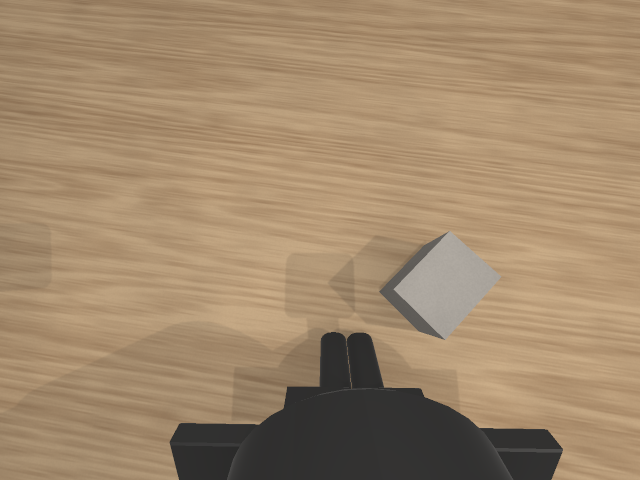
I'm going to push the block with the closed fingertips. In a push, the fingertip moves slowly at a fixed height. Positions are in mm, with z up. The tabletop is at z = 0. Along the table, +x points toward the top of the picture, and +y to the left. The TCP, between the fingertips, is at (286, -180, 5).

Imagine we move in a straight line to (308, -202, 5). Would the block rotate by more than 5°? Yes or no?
Yes

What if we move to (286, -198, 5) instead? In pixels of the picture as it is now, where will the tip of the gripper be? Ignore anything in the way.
(386, 339)

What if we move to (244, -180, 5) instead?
(348, 441)
